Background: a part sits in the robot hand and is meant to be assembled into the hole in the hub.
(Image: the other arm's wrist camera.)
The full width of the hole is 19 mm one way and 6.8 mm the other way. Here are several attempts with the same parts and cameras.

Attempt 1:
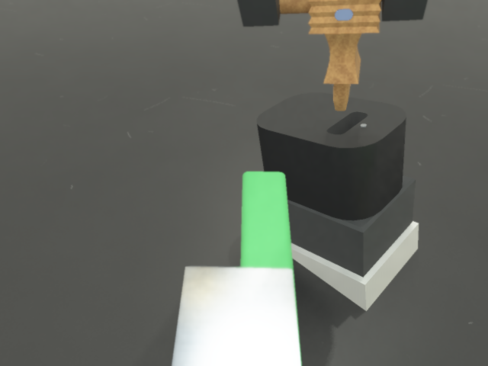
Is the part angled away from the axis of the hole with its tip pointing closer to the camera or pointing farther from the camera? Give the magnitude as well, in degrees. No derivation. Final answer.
Farther, 2 degrees
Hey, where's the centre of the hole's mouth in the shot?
[347, 122]

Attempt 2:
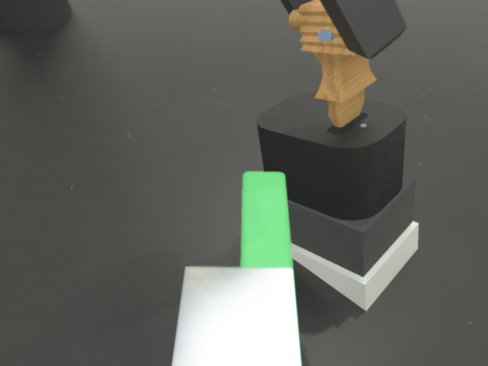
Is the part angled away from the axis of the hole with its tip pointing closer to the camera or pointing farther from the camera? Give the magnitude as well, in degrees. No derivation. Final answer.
0 degrees
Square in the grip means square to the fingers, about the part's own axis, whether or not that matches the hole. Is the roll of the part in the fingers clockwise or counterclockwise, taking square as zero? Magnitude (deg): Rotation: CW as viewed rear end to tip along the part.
Counterclockwise, 30 degrees
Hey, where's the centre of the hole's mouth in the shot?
[347, 122]

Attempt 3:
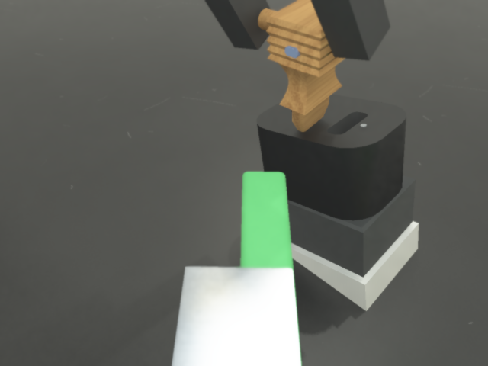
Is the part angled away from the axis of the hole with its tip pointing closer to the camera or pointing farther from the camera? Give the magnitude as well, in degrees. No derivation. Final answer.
Farther, 11 degrees
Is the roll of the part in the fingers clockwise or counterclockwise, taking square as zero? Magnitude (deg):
Clockwise, 1 degree
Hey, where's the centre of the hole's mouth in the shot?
[347, 122]

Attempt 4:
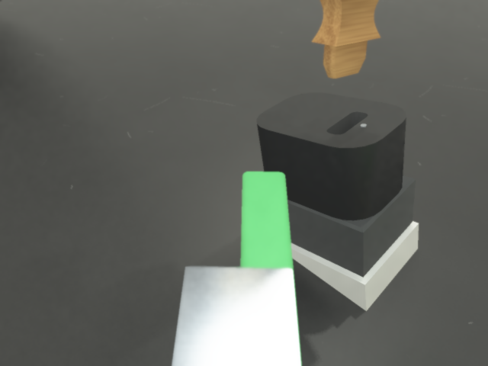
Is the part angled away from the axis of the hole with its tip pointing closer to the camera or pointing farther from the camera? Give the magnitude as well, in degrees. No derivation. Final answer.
Closer, 5 degrees
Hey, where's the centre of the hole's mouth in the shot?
[347, 122]

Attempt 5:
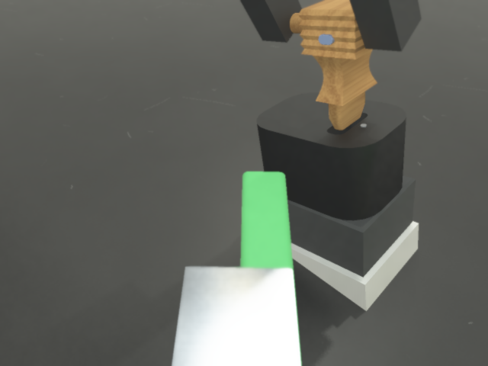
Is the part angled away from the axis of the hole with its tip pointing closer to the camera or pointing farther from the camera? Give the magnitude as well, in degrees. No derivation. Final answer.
0 degrees
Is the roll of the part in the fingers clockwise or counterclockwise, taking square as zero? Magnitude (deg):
0 degrees
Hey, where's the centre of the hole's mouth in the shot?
[347, 122]

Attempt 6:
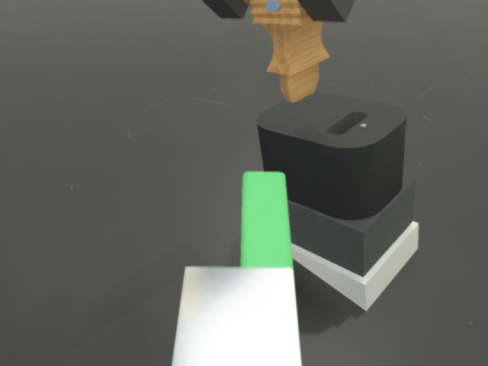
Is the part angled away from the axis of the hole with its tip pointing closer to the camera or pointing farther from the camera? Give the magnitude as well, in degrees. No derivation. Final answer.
Closer, 2 degrees
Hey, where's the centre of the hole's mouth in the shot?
[347, 122]

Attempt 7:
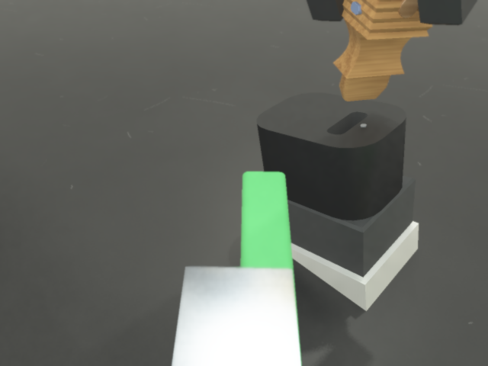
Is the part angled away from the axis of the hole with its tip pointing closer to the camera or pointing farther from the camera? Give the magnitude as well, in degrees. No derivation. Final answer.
Farther, 9 degrees
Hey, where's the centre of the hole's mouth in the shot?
[347, 122]

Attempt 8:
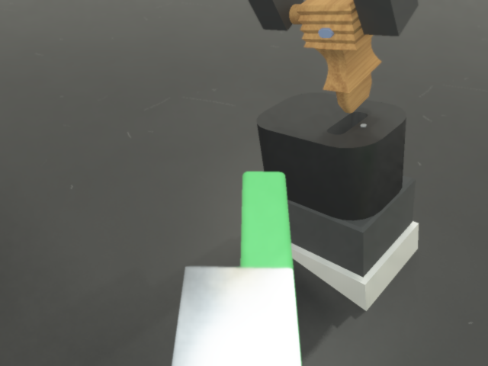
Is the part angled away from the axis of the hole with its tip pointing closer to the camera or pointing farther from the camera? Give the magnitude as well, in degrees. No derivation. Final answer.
Farther, 8 degrees
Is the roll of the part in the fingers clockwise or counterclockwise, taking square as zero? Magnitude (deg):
0 degrees
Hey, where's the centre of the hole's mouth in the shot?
[347, 122]
